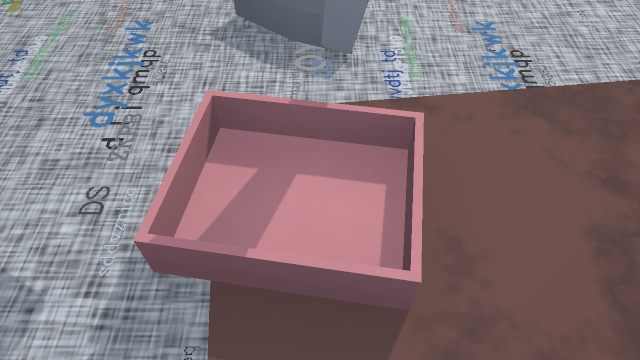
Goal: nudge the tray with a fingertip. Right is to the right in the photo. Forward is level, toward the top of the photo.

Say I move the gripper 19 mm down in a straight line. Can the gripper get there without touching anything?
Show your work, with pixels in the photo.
Path of the gripper's tip: (338, 45) to (336, 76)
Height above the table: 43 mm to 24 mm
Nothing is in the way.
Answer: Yes.
